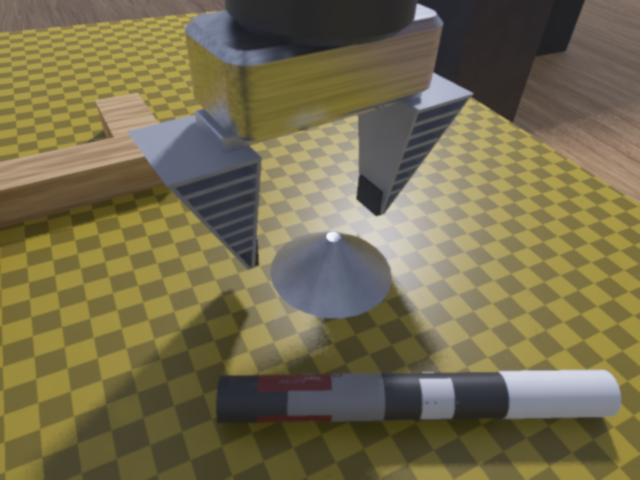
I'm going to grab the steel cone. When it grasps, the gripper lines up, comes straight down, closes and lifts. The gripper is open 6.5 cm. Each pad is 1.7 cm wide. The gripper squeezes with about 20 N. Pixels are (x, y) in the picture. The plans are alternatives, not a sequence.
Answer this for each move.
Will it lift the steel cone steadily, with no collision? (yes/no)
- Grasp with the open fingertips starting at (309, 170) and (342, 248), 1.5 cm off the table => no
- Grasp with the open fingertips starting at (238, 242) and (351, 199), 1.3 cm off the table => no
